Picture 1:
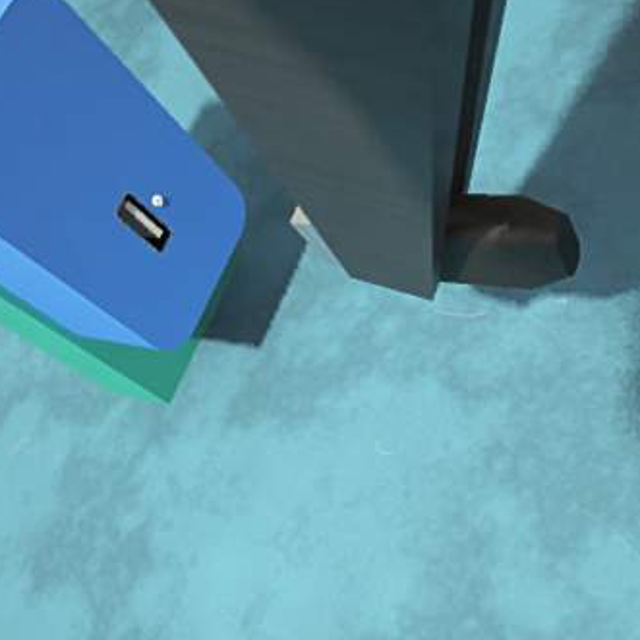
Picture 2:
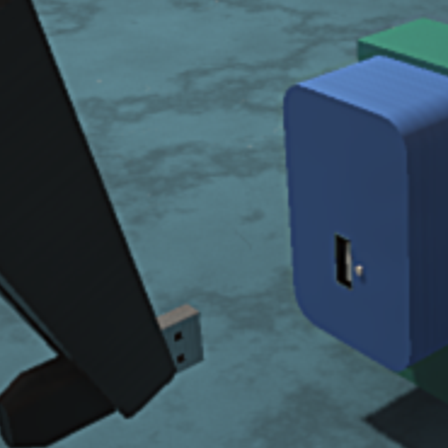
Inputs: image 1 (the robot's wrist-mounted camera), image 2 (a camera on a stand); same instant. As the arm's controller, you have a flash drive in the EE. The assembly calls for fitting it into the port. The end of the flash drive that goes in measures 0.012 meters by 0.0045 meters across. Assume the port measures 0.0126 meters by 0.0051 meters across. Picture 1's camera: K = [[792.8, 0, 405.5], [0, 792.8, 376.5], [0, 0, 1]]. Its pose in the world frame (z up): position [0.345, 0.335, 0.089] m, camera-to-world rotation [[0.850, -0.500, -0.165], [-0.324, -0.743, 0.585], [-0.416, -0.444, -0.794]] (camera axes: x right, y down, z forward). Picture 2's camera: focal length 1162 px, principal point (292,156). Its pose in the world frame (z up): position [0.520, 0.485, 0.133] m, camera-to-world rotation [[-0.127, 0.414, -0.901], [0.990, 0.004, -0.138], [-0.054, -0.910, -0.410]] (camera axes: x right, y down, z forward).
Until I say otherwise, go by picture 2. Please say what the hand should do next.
It's lined up and straight, so slide it straight in.
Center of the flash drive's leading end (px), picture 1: (313,233)
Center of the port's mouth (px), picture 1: (144,223)
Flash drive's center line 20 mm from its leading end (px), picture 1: (418,238)
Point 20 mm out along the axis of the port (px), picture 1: (221,227)
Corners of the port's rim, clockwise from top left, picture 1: (127,192), (172,232), (161,253), (115,214)
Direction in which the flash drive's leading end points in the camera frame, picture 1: [-0.85, -0.13, 0.52]
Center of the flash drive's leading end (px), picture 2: (195,332)
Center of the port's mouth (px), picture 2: (343,261)
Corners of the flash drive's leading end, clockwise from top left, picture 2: (186,302), (199,311), (204,361), (192,352)
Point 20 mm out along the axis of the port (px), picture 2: (274,294)
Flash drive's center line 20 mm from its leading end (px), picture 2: (113,371)
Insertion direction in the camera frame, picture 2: [0.77, -0.30, 0.57]
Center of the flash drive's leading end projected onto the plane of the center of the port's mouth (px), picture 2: (343,261)
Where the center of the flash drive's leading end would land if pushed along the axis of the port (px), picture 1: (145,223)
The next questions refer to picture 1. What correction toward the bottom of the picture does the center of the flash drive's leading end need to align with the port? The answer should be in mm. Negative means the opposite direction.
0.0
